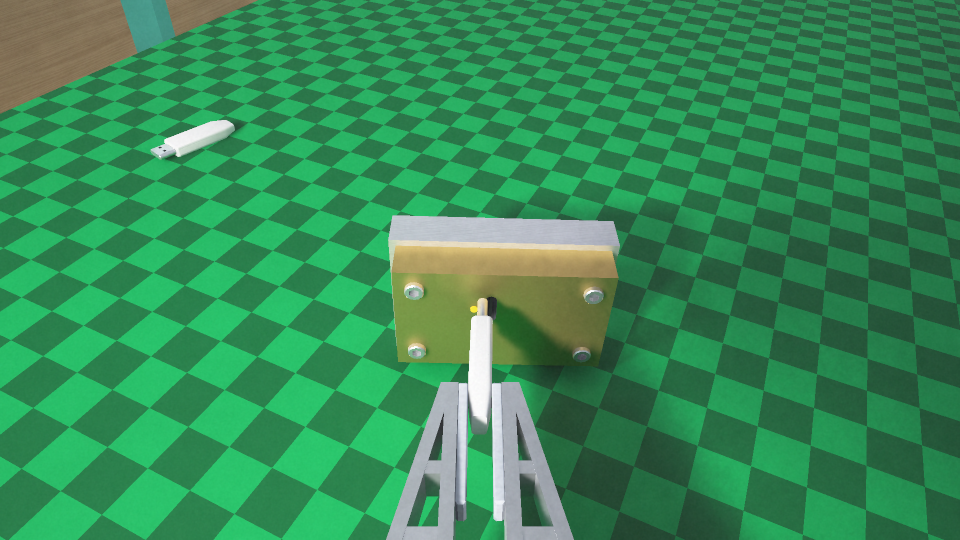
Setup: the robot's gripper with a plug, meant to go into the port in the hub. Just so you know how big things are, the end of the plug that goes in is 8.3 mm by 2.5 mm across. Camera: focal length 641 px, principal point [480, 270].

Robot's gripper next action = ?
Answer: Move the plug 2 mm to the right and 3 mm further from the camera. Then guide it straight in.

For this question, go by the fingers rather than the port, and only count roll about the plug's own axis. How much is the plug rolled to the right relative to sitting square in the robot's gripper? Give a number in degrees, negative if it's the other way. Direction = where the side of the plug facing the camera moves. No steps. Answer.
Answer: 0.0

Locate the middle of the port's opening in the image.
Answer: [490, 309]

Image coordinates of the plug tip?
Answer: [482, 309]

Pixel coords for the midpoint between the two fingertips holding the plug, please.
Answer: [479, 391]

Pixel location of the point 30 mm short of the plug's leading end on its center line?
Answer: [479, 406]

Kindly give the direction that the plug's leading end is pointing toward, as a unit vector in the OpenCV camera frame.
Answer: [0.02, -0.67, 0.75]

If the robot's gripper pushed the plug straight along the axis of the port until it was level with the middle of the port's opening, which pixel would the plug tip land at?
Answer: [482, 301]

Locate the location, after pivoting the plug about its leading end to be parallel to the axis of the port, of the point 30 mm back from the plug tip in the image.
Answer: [483, 405]

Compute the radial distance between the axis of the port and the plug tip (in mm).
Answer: 4 mm
